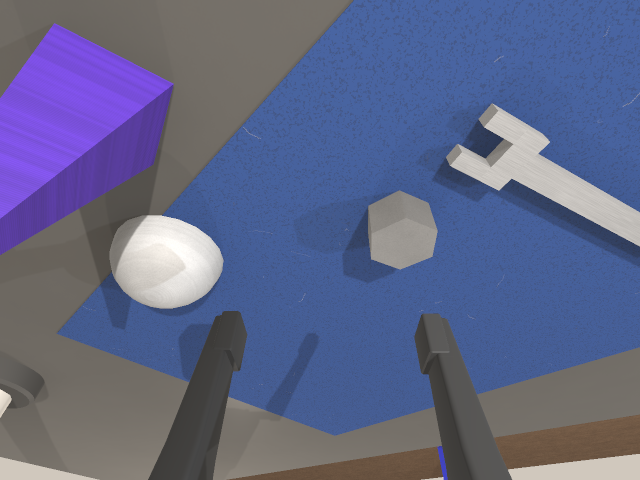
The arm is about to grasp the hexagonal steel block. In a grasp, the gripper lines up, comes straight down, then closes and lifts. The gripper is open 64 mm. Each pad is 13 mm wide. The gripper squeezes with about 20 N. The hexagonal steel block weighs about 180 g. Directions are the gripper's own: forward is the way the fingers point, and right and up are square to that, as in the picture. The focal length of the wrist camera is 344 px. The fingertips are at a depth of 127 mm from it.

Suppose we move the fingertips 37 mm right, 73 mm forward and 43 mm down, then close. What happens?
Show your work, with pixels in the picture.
Open fingertips: (338, 258) and (444, 259)
Their height above the table: 11 mm
Way in: clear.
The fingers overlap it by 12 mm from their tips.
They only catch its edge, so the first finger pushes it aside.
Answer: A finger catches its edge, and pushes it aside.
